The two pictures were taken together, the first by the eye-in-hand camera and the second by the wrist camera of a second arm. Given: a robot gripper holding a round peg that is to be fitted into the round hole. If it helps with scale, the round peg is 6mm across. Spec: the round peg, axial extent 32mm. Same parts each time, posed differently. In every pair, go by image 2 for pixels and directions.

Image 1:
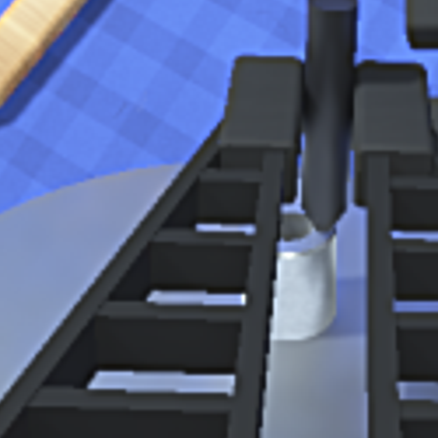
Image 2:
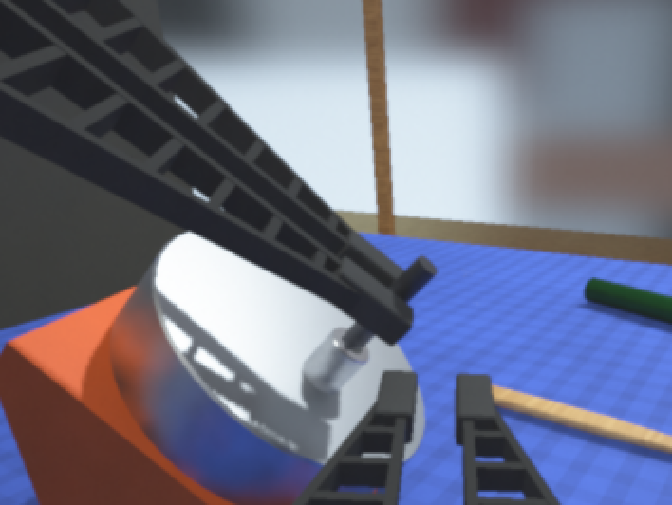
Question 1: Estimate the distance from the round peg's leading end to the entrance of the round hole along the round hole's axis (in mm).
1 mm

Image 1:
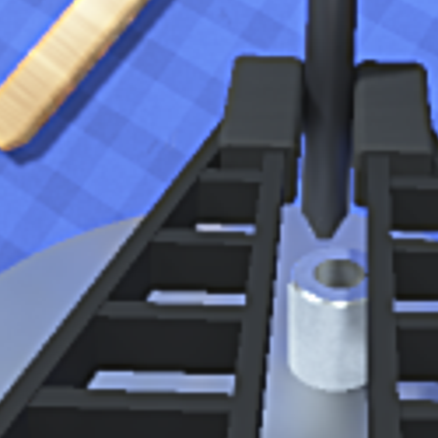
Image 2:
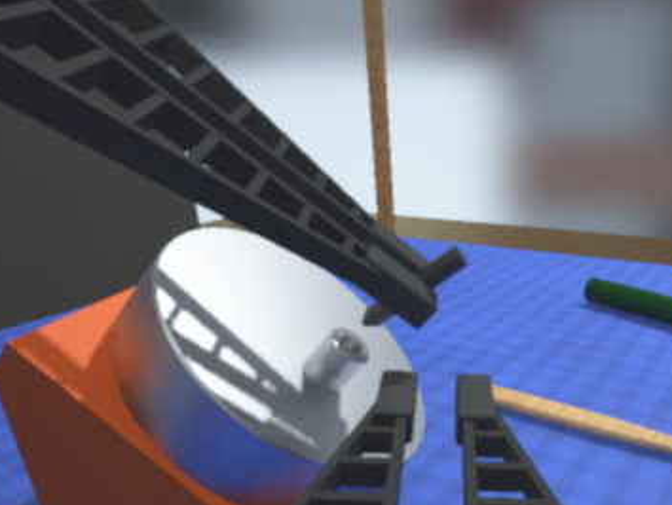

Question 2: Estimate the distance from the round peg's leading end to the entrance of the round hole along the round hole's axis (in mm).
6 mm
